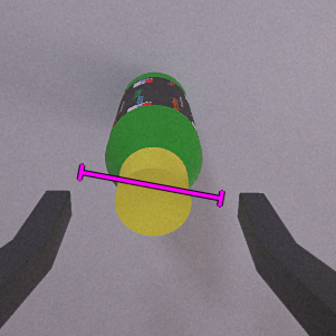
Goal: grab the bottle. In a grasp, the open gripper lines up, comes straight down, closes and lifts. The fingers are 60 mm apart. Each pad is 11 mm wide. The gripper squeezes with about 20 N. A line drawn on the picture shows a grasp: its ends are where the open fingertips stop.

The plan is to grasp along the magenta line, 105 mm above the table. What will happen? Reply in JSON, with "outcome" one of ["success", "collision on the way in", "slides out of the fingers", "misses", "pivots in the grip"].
{"outcome": "success"}
